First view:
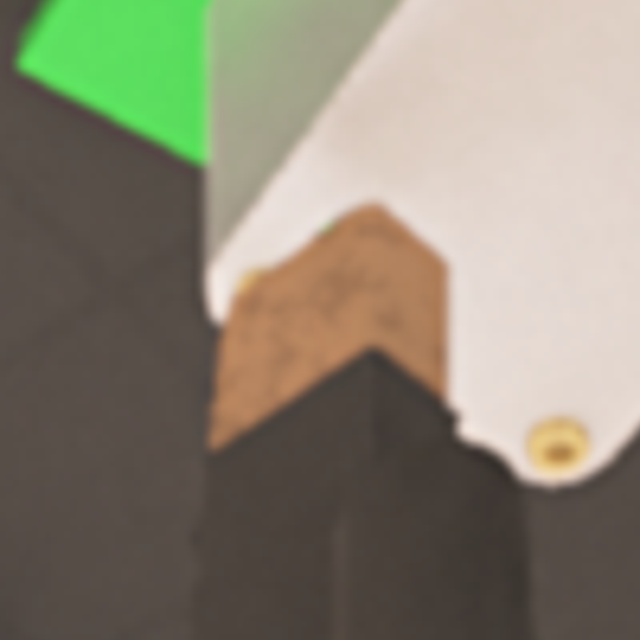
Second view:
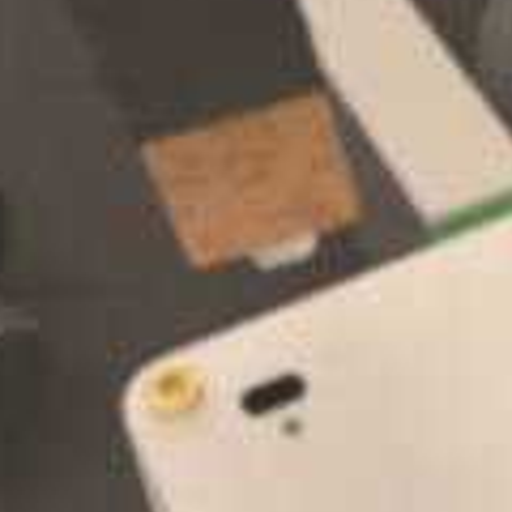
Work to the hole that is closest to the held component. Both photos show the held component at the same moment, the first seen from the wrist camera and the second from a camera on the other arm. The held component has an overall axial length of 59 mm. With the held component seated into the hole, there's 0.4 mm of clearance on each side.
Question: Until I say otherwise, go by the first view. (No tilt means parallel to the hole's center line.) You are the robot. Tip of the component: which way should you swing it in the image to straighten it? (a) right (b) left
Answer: b
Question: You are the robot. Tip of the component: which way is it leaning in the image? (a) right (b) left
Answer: a
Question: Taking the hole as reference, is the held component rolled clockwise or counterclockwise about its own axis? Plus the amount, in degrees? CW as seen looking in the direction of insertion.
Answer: 14° clockwise
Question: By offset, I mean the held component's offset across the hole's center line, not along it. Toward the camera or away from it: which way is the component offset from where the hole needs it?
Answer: Toward
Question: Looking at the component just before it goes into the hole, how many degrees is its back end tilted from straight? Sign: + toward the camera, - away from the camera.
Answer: -6°
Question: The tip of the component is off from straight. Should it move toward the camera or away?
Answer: away
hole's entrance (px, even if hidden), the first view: (364, 243)
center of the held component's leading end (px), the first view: (340, 232)
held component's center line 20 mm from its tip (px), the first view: (331, 401)
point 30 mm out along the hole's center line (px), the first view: (383, 456)
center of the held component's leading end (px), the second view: (284, 250)
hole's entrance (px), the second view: (273, 394)
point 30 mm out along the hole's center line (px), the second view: (230, 185)
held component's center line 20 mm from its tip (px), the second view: (231, 113)
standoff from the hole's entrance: 11.6 mm
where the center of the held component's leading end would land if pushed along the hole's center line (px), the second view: (298, 325)
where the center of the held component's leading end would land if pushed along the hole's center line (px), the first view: (334, 158)
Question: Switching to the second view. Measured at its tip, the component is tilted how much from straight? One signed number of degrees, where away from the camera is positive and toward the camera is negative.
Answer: +2°
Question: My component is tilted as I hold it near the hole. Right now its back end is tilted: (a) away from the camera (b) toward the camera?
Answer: b
